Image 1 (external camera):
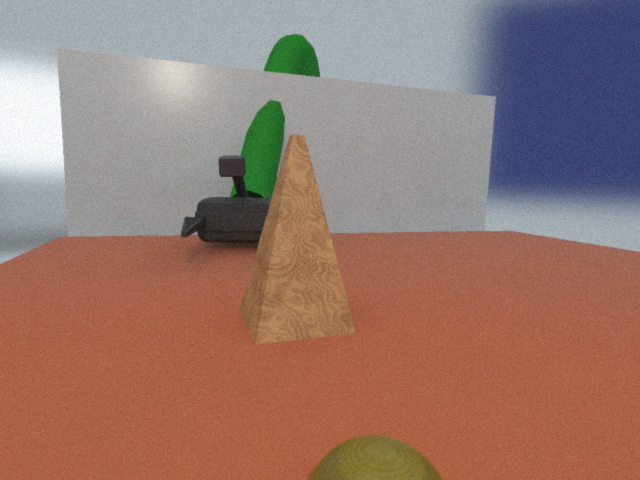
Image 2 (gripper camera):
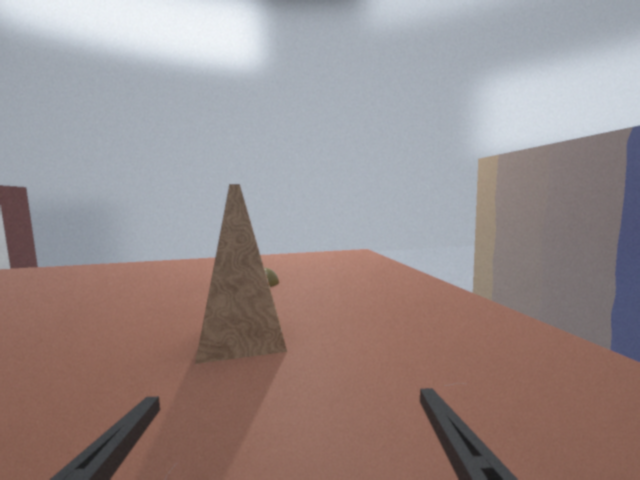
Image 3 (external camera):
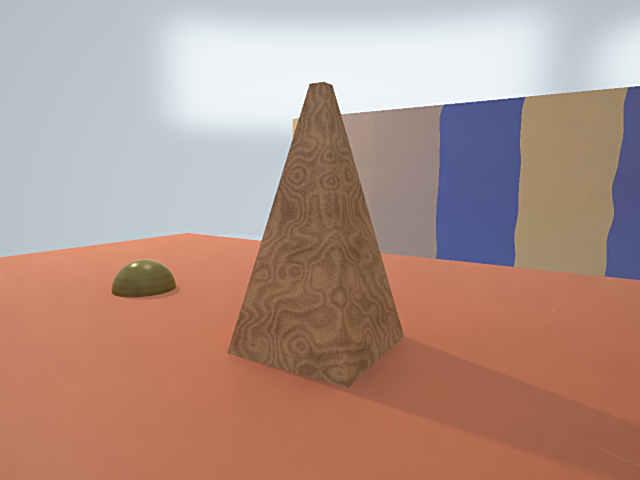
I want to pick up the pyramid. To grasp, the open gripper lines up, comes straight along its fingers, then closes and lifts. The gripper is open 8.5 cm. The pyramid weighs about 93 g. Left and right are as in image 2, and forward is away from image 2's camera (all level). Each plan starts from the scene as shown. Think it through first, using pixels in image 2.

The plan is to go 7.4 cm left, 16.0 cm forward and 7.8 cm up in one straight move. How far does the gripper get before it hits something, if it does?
Path of the gripper's tip: (290, 399) to (216, 187)
Height above the table: 3.7 cm to 11.5 cm
Nothing is in the way.
Answer: All the way

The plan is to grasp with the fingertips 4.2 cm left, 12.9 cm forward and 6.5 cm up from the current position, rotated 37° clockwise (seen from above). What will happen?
Open fingertips: (212, 203) and (291, 201)
Their height above the table: 10.2 cm
Way in: clear.
The fingers overlap it by 1.7 cm from their tips.
Width at the pads: 1.9 cm
Once gripped, the pads press on it about 20° from head-on.
Weight: about 93 g
Center of mass: (241, 296)
The pads can hold that.
Answer: It's held firmly, and lifts cleanly.

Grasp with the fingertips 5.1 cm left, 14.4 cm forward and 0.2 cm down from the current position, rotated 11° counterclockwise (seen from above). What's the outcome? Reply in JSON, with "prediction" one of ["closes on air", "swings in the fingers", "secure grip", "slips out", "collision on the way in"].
Open fingertips: (189, 290) and (297, 282)
Their height above the table: 3.5 cm
Way in: clear.
The fingers overlap it by 4.1 cm from their tips.
Width at the pads: 4.5 cm
Once gripped, the pads press on it about 15° from head-on.
Weight: about 93 g
Center of mass: (241, 296)
The pads can hold that.
Answer: {"prediction": "secure grip"}

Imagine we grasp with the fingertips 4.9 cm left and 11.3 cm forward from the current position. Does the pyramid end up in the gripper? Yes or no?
Open fingertips: (176, 297) and (297, 293)
Their height above the table: 3.7 cm
Way in: clear.
The fingers overlap it by 1.3 cm from their tips.
Width at the pads: 4.5 cm
Once gripped, the pads press on it about 15° from head-on.
Weight: about 93 g
Center of mass: (241, 296)
The pads can hold that.
Answer: Yes

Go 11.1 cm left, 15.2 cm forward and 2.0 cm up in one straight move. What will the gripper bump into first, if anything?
Path of the gripper's tip: (290, 399) to (173, 259)
Height above the table: 3.7 cm to 5.7 cm
After 13.6 cm, a finger hits the pyramid at (251, 280).
Answer: The pyramid
